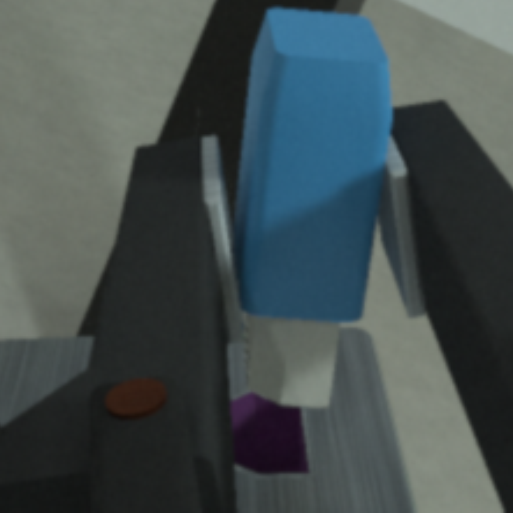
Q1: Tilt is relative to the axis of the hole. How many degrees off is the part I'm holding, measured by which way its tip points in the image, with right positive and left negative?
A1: -8°
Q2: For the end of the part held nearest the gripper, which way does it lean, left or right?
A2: right
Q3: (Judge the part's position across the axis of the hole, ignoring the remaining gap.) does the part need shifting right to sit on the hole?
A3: no
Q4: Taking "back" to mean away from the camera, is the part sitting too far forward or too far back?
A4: too far forward
